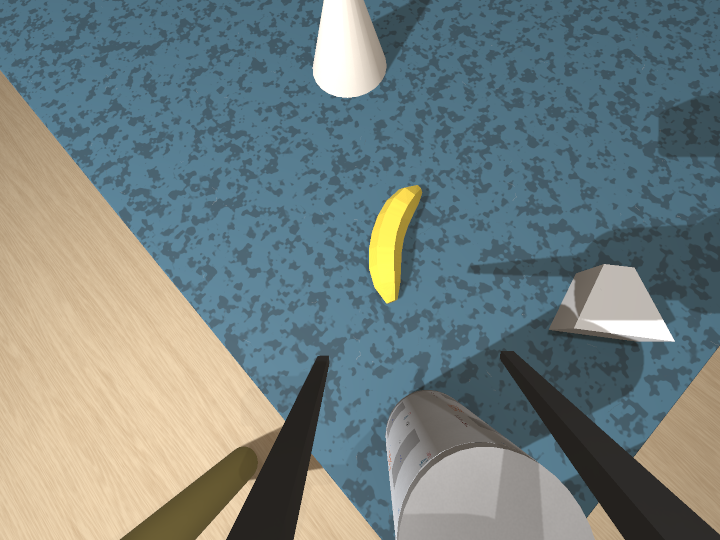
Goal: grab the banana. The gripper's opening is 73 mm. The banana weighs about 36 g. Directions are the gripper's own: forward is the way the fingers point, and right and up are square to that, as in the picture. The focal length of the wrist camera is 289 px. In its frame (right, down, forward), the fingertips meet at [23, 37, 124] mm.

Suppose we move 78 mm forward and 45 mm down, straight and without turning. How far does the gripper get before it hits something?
About 38 mm
